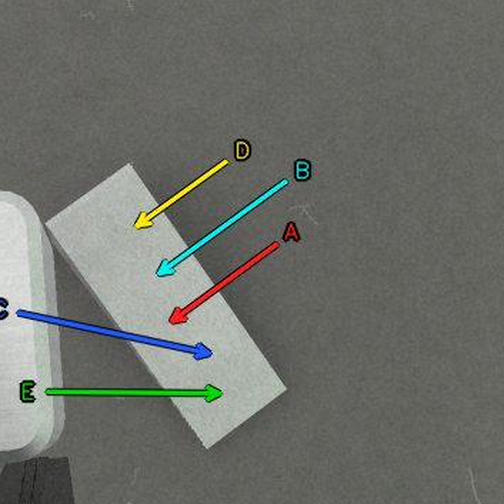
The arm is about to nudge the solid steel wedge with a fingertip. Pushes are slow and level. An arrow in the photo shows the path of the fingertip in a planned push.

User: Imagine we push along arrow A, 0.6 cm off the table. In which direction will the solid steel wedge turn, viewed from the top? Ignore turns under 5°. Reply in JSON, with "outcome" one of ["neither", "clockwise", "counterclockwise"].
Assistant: {"outcome": "clockwise"}

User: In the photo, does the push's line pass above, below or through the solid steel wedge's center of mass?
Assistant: Below it

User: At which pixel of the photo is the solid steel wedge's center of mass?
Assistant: (147, 282)

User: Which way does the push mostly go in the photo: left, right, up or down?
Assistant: left

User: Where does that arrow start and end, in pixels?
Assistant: From (276, 244) to (172, 320)
